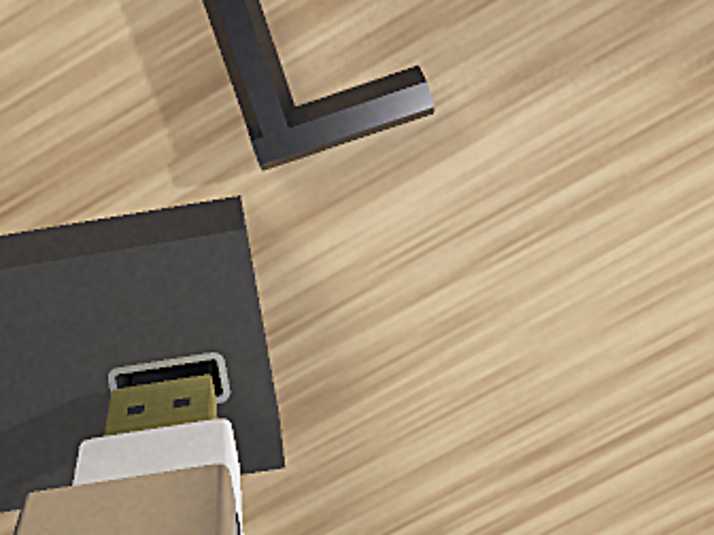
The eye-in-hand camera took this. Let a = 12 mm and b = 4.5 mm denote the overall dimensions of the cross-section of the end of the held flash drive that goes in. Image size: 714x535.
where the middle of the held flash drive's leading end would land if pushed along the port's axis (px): (164, 390)

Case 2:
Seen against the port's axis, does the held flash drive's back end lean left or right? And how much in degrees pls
right, 0.8°

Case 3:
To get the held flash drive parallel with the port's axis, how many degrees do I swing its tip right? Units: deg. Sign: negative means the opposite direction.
0.8
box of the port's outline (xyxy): [114, 358, 223, 411]
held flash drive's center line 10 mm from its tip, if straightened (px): (160, 439)

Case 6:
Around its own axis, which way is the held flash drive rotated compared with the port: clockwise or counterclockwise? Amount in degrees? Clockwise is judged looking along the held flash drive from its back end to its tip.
0.0°
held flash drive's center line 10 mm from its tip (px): (161, 444)

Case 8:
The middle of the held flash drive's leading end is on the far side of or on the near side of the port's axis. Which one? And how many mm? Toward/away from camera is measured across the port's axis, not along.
far side, 1 mm

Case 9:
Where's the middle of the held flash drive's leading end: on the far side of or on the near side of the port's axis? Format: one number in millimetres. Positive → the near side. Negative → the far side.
-1
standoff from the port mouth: 2 mm

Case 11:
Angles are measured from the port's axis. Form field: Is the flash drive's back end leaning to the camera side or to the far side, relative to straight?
The back end leans 3.5° to the far side.

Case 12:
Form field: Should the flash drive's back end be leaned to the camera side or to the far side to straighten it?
The back end should be leaned 3.5° to the camera side.
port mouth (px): (169, 385)
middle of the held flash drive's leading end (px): (164, 397)
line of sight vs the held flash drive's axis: 30.6°

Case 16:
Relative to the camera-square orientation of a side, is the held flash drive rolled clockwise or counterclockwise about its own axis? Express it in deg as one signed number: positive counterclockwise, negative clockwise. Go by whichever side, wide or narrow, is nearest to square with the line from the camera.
14.1
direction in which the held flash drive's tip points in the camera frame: [-0.01, -0.31, 0.95]
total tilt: 3.6°
